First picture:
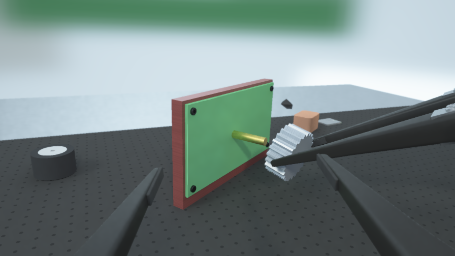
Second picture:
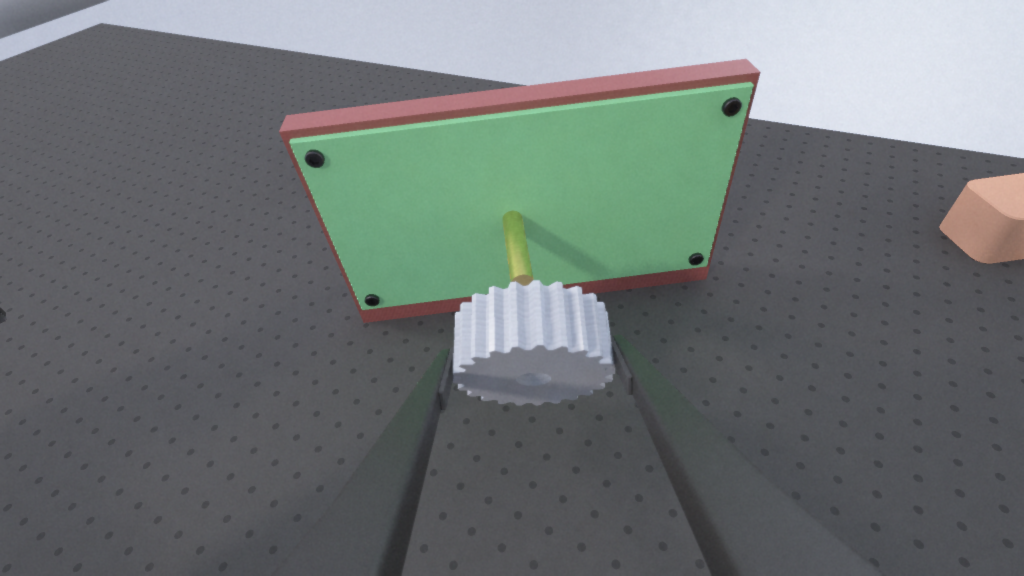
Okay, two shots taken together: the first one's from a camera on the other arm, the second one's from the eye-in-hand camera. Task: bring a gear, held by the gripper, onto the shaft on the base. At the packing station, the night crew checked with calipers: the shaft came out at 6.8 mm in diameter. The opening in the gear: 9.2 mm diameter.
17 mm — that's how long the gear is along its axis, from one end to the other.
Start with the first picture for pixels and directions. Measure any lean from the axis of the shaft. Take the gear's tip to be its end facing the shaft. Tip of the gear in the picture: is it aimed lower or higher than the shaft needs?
higher
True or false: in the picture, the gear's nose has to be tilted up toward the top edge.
False
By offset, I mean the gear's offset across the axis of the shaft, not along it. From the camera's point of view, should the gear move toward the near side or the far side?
Toward the near side.
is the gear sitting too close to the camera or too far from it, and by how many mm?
too far from the camera, 1.4 mm
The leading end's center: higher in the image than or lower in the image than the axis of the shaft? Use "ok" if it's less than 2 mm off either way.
ok
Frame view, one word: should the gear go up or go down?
up
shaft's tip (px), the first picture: (265, 141)
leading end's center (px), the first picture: (280, 147)
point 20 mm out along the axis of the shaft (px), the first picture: (288, 147)
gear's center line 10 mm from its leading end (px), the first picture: (291, 153)
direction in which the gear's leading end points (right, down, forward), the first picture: [-0.75, -0.43, 0.51]
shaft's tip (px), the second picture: (522, 283)
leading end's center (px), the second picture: (530, 320)
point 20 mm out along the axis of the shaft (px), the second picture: (530, 335)
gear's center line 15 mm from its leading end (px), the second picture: (533, 371)
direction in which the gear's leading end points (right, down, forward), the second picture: [-0.02, -0.85, 0.52]
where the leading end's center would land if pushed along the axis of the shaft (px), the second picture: (525, 287)
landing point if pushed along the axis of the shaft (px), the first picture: (265, 143)
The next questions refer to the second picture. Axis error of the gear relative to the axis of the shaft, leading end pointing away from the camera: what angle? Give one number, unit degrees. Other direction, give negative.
-13.0
